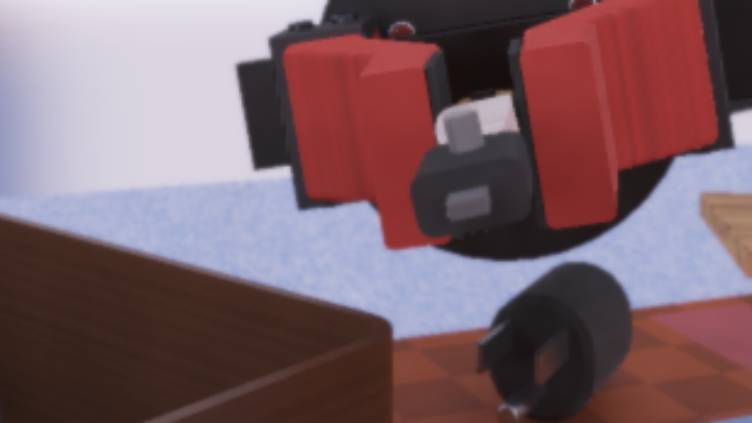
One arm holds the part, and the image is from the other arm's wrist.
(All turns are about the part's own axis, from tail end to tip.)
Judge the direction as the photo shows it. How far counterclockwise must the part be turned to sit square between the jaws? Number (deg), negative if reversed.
-4
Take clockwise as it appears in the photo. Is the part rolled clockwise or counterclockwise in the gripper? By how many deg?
4° counterclockwise
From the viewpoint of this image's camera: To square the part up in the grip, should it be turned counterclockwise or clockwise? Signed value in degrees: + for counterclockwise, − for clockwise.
-4
